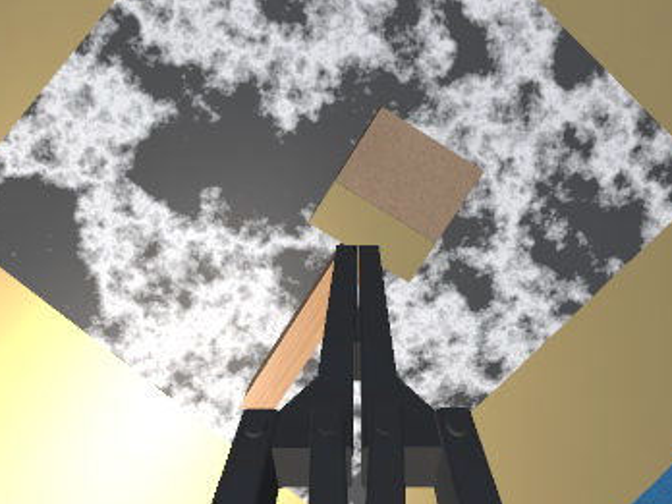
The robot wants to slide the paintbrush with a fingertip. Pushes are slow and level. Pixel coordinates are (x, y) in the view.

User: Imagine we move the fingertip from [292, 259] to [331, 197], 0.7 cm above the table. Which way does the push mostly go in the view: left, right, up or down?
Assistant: up

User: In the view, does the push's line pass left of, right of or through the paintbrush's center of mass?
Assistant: Left of it

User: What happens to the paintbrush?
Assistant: It slides, and turns clockwise by about 15° (seen from above).
